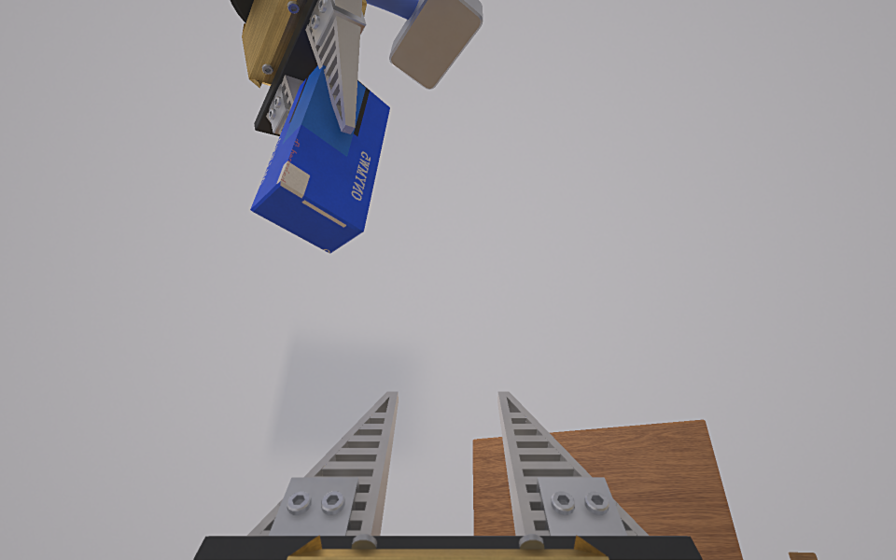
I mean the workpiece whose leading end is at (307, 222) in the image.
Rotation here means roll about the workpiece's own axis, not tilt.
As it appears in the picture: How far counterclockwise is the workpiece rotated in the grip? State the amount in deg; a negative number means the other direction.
-10
